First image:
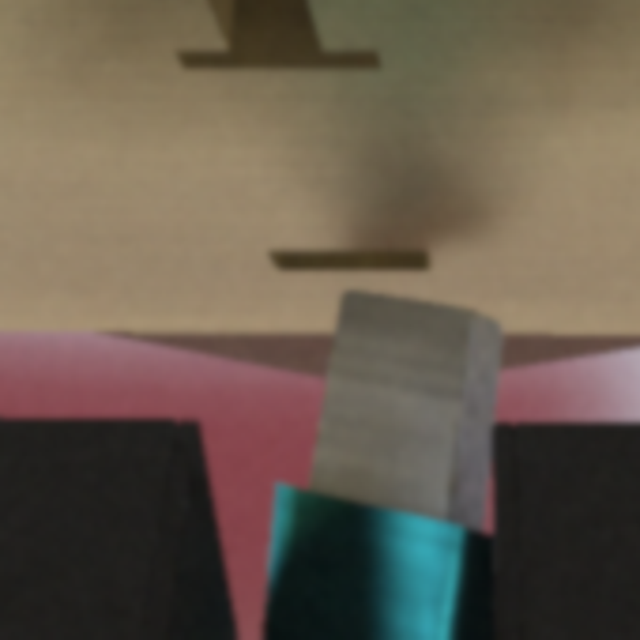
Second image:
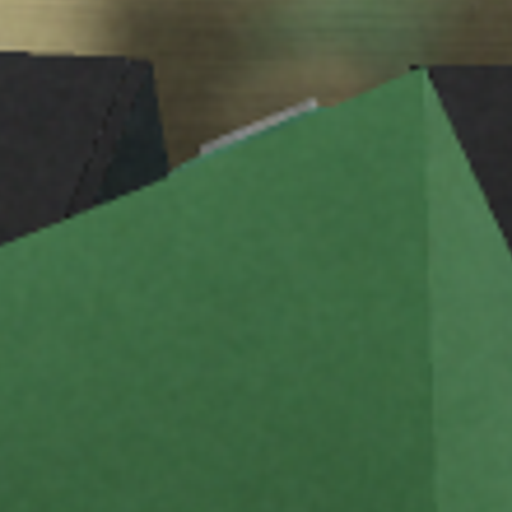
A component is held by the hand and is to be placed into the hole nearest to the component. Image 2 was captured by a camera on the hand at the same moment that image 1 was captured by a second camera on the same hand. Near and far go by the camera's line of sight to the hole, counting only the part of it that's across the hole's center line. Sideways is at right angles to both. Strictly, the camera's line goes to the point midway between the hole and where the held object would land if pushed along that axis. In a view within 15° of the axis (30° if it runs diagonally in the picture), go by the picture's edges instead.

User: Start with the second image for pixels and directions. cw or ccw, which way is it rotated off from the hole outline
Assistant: ccw

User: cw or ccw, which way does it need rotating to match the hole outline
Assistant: cw

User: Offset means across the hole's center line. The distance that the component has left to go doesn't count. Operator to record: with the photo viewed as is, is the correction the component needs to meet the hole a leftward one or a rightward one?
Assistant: Rightward

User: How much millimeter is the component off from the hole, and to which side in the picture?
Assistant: 4 mm to the left

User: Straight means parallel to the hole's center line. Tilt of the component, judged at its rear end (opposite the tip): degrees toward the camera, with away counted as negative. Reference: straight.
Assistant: 8°

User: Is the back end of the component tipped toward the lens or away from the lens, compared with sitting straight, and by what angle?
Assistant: Toward the lens, 8°

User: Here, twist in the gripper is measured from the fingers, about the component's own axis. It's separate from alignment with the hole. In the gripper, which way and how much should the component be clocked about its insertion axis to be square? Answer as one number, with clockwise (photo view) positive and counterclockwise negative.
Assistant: 24°

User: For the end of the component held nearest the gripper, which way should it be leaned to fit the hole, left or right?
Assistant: left

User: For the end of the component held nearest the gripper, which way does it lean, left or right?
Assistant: right

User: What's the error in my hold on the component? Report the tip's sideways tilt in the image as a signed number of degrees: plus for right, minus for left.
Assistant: -7°
